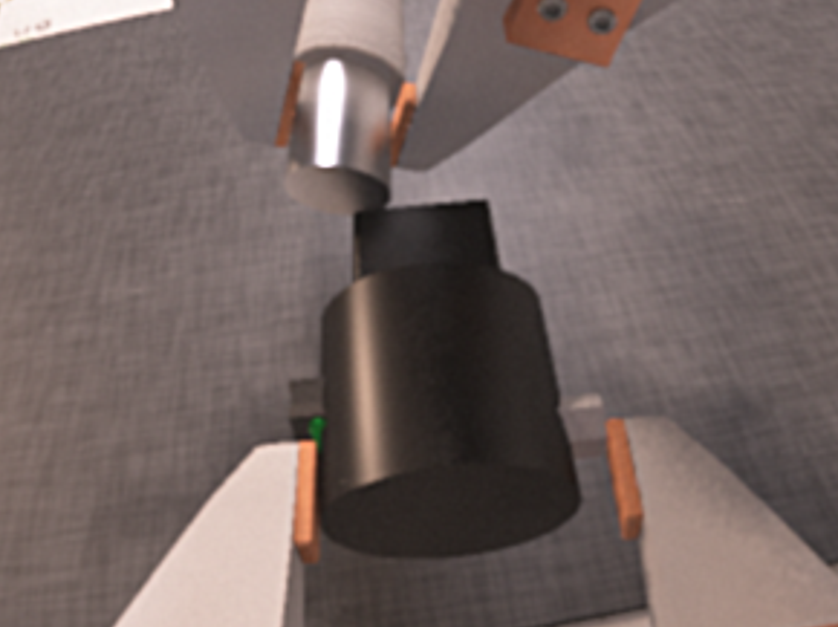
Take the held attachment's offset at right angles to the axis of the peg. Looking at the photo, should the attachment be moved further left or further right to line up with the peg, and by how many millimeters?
Further left, 14.5 mm
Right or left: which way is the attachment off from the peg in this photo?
It's off to the right.
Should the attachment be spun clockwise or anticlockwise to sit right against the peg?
clockwise
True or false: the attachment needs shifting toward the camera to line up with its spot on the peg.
True
